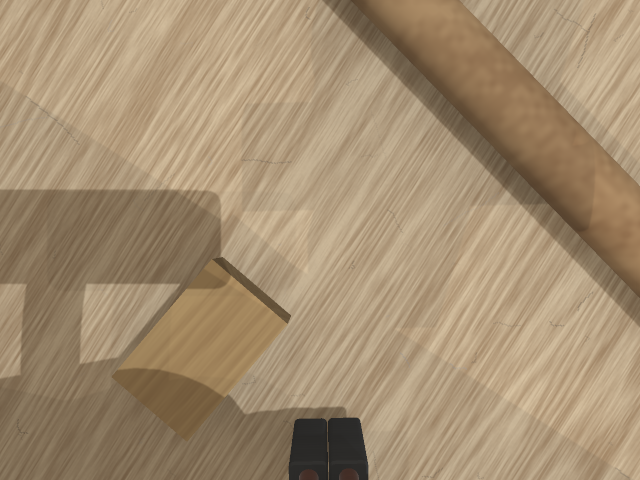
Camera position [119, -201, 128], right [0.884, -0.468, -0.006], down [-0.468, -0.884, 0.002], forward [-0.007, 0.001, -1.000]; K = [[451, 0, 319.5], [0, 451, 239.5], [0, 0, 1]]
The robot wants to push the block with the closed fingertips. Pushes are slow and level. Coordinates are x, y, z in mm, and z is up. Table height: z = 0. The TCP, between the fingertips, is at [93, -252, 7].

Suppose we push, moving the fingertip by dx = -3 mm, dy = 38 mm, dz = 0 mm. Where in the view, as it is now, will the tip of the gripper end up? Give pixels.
[253, 332]

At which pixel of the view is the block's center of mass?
[205, 344]

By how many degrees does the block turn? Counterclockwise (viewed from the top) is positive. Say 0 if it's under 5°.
36
